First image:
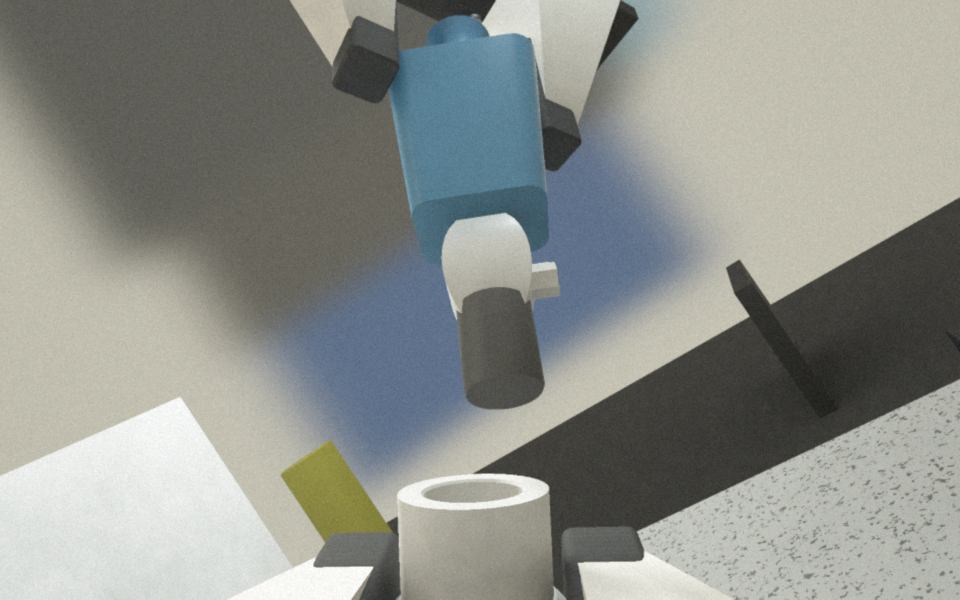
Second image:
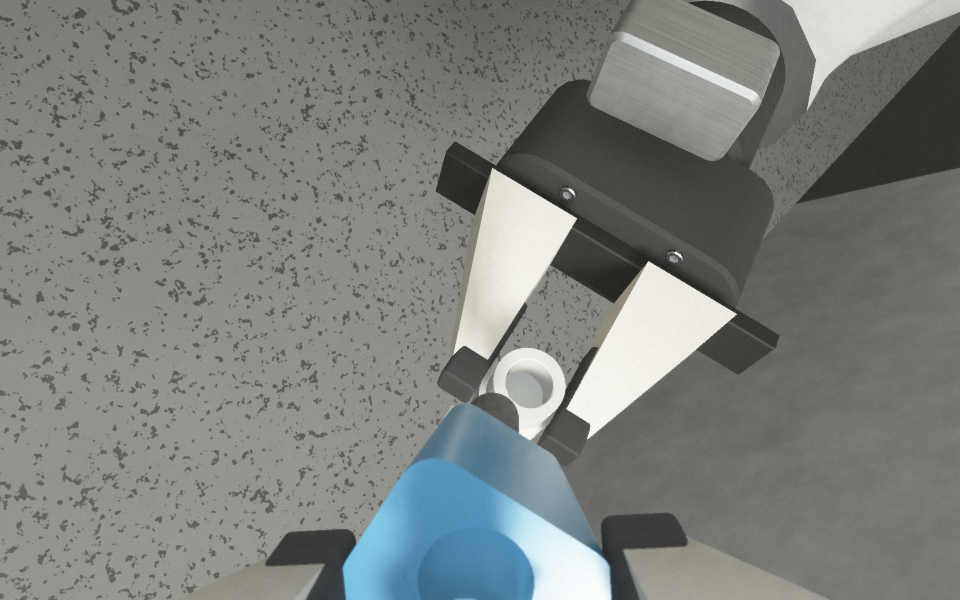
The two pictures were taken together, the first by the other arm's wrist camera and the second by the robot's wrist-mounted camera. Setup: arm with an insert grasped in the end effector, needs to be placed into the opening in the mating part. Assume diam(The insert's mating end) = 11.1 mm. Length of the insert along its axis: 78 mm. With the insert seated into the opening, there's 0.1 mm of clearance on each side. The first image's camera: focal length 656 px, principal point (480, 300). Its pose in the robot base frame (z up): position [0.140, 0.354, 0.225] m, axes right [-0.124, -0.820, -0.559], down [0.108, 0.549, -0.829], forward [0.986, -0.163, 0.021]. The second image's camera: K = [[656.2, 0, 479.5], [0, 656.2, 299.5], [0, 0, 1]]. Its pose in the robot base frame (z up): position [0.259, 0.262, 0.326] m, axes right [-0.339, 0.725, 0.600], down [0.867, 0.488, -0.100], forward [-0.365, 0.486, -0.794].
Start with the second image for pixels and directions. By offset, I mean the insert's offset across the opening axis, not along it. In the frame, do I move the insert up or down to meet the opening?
up
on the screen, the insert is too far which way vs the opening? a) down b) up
a
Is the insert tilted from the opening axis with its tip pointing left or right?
right
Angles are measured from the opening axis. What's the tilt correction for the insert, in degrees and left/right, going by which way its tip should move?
10° left
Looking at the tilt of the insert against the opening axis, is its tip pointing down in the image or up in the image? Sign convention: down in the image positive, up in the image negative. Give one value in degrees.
-29
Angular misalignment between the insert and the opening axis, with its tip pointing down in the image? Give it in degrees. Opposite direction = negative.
-29
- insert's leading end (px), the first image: (504, 392)
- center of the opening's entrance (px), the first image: (473, 489)
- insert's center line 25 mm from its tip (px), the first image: (485, 249)
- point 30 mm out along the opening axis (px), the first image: (462, 228)
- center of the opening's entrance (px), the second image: (529, 383)
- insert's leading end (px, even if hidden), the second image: (492, 417)
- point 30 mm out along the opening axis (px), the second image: (563, 342)
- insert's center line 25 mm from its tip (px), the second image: (488, 460)
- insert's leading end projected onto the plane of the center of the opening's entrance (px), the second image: (485, 426)
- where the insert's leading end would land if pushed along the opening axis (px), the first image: (508, 464)
